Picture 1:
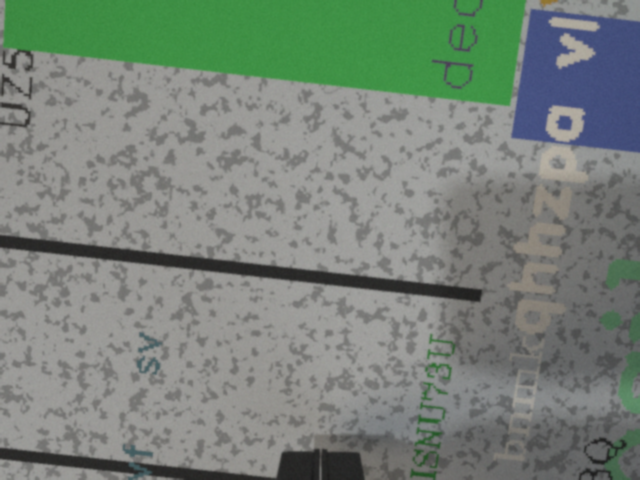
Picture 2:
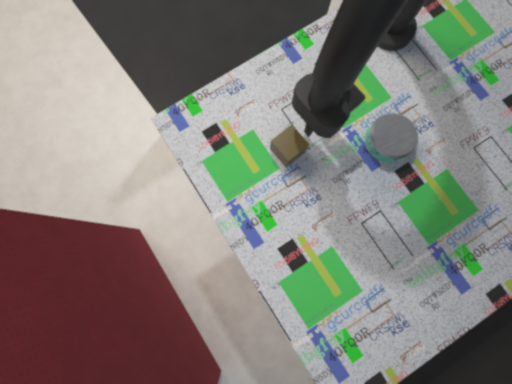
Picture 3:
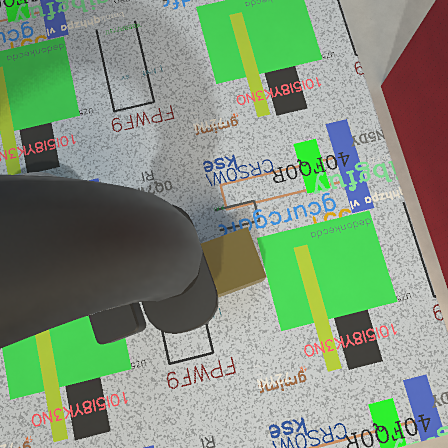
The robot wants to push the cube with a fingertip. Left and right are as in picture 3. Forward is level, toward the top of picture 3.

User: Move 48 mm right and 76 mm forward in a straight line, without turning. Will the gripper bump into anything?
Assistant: Yes.
